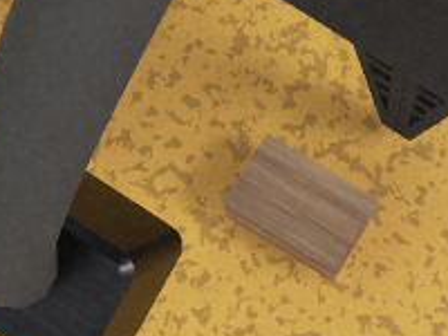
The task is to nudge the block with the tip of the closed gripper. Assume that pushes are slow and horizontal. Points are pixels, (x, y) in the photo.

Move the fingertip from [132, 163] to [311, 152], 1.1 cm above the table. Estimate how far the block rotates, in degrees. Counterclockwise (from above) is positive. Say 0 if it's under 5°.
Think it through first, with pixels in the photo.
In the photo, it goes mostly right.
The center of mass is at [300, 208].
The push's line passes above the center of mass.
Pushing right, above the center of mass, turns it clockwise.
Answer: -36
